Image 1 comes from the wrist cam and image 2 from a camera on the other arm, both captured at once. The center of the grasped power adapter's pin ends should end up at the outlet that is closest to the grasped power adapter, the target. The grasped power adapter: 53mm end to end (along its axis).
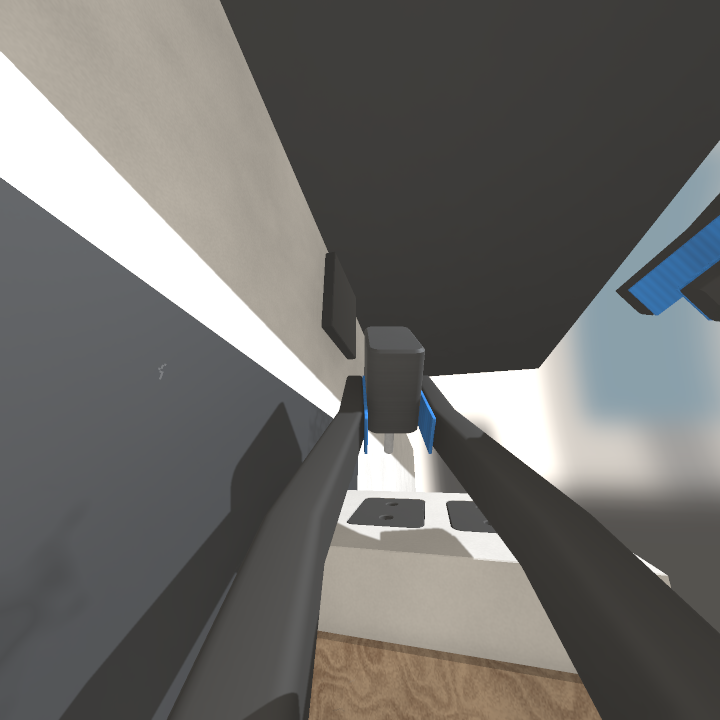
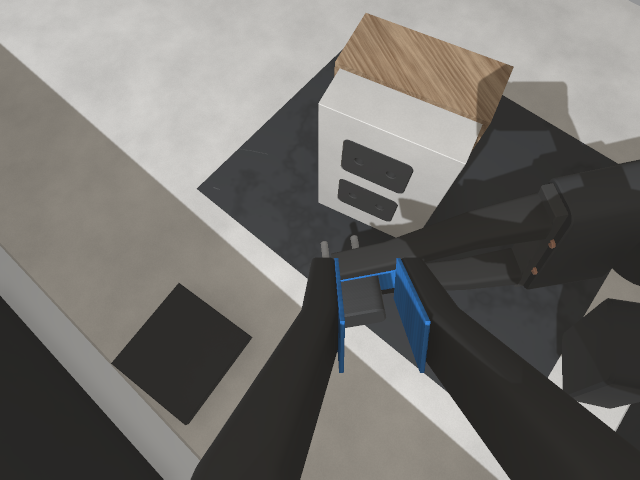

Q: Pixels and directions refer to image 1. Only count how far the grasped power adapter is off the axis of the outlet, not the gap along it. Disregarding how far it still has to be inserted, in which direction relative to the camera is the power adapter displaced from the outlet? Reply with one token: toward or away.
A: away
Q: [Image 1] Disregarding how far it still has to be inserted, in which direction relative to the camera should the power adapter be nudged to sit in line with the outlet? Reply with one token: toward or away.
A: toward
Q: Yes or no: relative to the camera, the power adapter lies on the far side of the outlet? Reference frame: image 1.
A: Yes
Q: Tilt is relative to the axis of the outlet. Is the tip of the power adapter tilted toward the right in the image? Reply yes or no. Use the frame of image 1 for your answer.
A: no
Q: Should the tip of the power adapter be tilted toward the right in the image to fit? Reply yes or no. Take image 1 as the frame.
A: yes
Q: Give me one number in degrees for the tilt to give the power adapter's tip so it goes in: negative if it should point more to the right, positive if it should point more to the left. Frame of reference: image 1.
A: -5°
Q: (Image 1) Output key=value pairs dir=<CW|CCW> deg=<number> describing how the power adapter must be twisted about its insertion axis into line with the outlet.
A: dir=CW deg=14
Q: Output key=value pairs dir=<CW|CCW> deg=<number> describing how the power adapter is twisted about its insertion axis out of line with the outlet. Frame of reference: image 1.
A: dir=CCW deg=14
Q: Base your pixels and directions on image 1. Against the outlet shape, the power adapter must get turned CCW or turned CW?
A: CW
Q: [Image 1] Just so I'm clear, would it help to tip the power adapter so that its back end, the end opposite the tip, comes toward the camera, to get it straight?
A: No
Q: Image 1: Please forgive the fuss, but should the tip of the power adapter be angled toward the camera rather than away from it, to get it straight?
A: Yes
